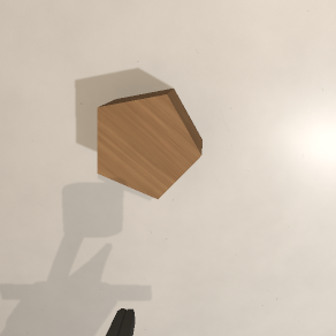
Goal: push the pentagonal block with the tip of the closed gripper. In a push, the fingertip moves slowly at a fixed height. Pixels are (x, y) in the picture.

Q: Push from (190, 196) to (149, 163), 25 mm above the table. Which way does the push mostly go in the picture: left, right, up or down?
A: left

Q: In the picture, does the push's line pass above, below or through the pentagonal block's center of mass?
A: Below it

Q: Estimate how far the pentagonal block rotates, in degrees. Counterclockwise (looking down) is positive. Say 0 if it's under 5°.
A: -18
